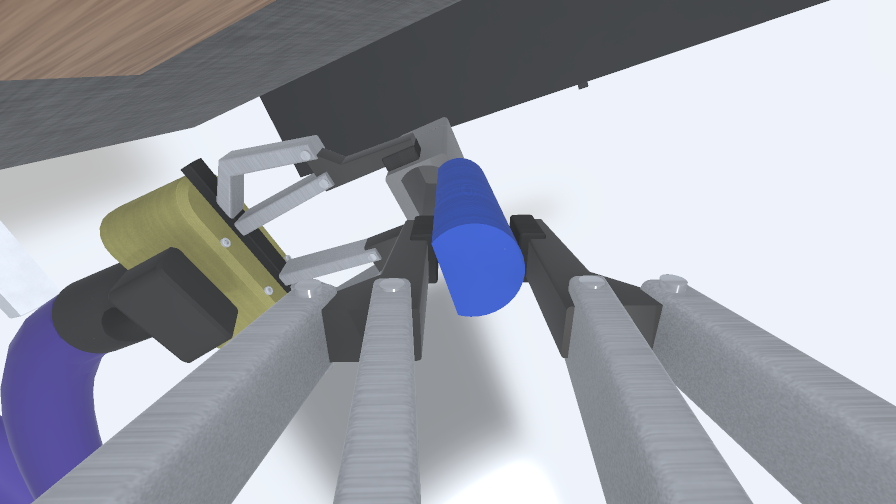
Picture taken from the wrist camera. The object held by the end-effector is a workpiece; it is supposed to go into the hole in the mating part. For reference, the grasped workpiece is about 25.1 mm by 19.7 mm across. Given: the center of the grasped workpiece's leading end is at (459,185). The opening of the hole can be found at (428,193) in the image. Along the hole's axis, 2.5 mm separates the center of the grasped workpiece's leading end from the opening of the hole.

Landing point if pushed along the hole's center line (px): (459,183)
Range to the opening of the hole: 18.4 cm
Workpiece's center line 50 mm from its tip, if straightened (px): (462,243)
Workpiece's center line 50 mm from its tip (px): (464,218)

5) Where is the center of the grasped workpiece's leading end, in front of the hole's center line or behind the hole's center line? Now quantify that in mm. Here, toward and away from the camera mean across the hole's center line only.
In front, 6.1 mm

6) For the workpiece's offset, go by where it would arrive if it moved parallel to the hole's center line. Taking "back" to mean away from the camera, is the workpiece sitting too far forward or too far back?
too far forward

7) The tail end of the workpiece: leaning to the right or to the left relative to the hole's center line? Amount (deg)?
0 degrees

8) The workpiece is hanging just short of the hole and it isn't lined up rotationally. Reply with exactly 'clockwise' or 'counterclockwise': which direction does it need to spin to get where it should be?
counterclockwise

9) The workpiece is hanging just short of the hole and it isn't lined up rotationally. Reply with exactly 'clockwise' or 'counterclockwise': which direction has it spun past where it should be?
clockwise

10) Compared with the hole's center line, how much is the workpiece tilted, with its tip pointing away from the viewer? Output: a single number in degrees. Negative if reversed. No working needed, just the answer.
11

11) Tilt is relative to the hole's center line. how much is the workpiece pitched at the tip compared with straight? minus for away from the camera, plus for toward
-11°
